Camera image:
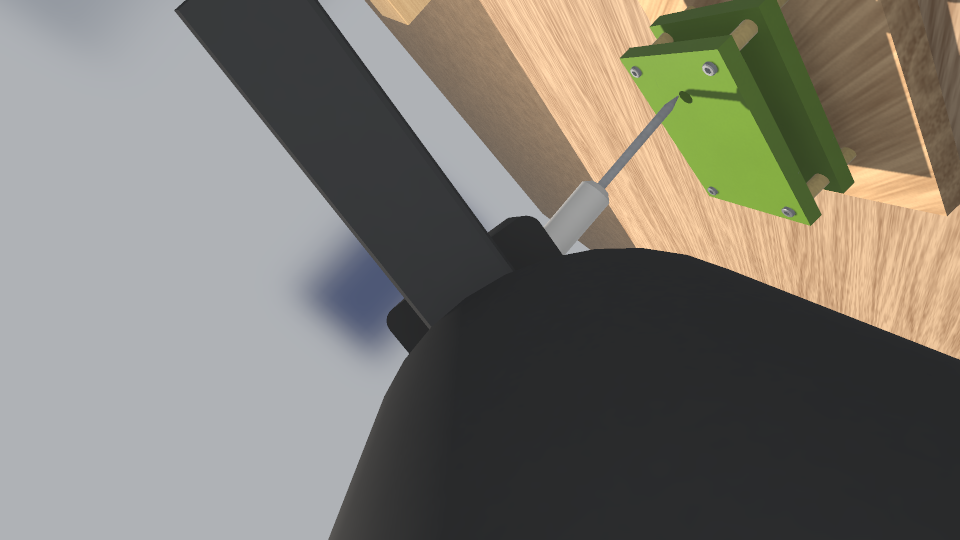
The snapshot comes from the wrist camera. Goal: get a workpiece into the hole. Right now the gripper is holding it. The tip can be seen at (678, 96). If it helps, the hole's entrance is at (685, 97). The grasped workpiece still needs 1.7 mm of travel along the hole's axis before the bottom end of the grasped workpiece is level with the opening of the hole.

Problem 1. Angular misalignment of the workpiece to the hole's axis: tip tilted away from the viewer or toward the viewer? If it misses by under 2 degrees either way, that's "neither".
neither
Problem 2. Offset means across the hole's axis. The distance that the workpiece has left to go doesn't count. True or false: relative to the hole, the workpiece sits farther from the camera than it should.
False
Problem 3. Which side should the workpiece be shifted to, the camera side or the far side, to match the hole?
The far side, 1 mm.
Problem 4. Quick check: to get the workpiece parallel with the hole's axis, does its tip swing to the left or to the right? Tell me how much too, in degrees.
3.5 degrees right
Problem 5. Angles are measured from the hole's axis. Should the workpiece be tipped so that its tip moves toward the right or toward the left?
Its tip should move toward the right.
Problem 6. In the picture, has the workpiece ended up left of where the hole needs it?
Yes
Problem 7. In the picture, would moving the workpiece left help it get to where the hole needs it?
No
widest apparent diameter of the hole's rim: 16 px
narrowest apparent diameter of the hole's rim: 8 px
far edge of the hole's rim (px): (682, 100)
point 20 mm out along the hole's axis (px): (640, 144)
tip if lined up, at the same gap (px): (681, 101)
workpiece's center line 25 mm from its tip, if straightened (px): (621, 154)
